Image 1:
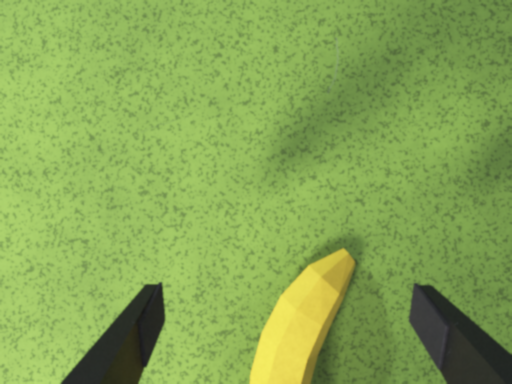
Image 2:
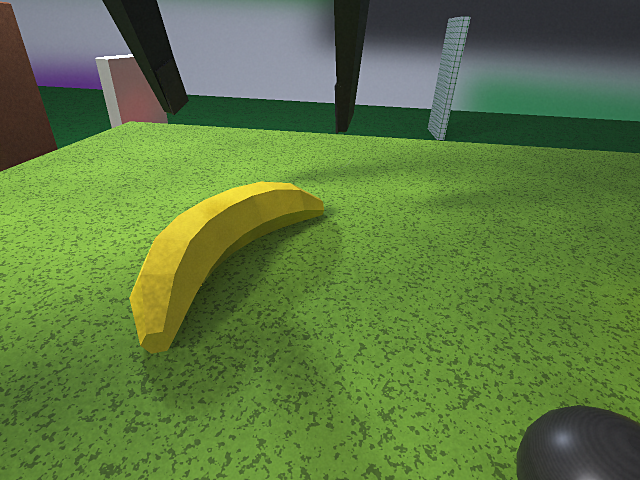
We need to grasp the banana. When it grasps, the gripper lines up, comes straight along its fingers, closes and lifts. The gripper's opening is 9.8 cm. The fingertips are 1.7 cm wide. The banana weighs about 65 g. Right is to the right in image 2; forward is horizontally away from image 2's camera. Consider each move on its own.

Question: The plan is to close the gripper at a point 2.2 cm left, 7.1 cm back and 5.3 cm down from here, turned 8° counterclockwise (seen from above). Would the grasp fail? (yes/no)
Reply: no

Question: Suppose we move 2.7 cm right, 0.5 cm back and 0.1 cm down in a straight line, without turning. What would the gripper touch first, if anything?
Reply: Nothing

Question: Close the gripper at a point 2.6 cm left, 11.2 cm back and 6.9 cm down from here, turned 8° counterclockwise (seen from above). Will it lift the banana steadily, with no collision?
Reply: No

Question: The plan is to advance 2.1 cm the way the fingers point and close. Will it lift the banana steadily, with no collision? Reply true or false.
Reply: false

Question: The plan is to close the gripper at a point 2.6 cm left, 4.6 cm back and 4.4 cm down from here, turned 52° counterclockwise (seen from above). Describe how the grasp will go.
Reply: A finger hits the banana on the way in.
